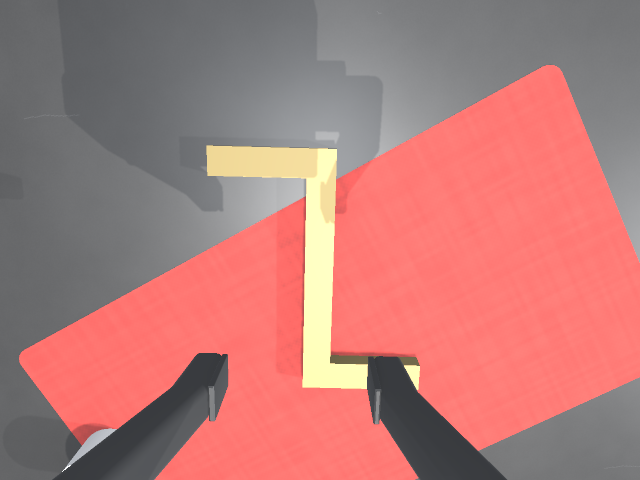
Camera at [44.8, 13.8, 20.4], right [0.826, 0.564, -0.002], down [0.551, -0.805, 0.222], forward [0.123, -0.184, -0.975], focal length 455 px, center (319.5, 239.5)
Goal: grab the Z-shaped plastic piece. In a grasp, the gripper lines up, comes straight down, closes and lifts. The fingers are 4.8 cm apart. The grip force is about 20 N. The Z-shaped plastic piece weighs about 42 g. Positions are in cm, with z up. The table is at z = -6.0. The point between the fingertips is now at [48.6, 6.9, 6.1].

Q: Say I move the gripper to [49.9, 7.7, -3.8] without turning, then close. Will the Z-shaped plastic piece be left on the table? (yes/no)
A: yes

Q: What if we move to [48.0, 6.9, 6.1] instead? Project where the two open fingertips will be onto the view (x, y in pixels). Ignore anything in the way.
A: [213, 360] and [353, 362]

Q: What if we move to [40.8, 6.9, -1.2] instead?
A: [120, 209] and [220, 211]

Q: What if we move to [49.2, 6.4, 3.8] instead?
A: [247, 356] and [367, 359]
